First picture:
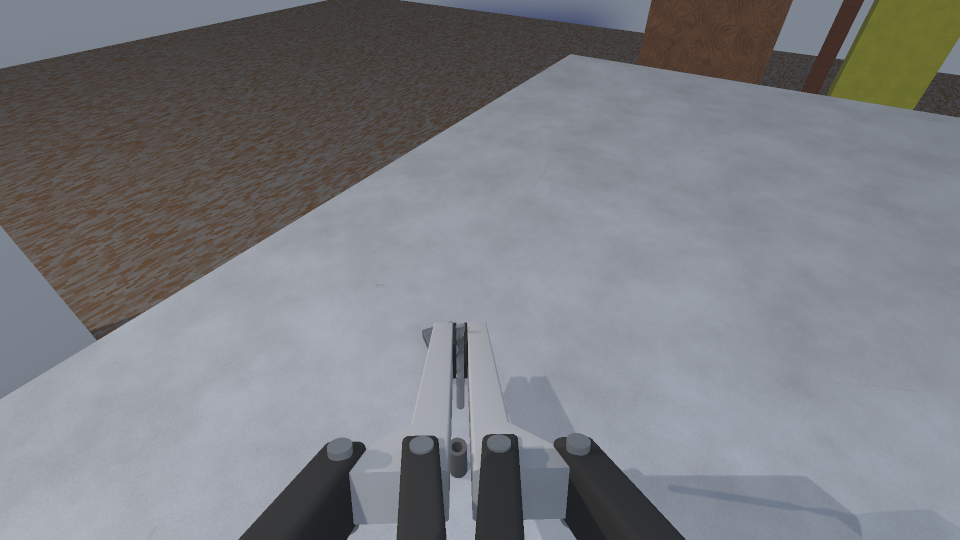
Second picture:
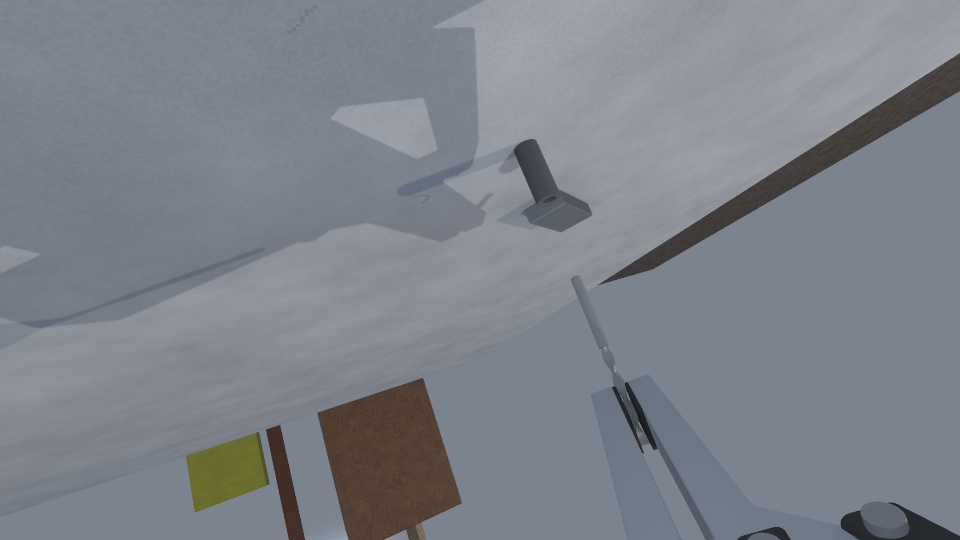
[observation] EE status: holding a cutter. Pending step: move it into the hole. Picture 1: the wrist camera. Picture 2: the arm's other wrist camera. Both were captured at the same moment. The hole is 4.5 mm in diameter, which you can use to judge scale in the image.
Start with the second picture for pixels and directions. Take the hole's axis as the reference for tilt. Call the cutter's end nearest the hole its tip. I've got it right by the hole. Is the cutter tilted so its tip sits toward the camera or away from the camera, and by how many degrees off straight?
Tip away from the camera, 4°
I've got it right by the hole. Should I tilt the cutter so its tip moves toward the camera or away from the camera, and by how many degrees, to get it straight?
Tip toward the camera, 4°
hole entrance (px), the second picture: (548, 200)
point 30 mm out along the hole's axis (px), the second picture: (588, 289)
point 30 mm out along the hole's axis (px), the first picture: (455, 405)
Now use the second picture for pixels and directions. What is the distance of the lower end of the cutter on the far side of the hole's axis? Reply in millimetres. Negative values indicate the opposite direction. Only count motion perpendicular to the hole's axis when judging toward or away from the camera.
3.1
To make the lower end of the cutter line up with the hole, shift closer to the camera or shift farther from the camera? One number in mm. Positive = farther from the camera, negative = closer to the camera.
-3.1
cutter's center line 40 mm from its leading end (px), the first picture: (460, 343)
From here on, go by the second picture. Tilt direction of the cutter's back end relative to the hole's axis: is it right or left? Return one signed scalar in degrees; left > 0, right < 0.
1
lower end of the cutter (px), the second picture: (575, 277)
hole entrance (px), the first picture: (457, 446)
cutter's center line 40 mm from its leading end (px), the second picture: (630, 410)
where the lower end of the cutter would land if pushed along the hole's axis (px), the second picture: (544, 206)
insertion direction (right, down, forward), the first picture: [-0.01, 0.76, 0.65]
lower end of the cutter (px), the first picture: (460, 406)
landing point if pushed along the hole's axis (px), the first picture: (461, 439)
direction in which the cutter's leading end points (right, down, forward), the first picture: [-0.03, 0.72, 0.70]
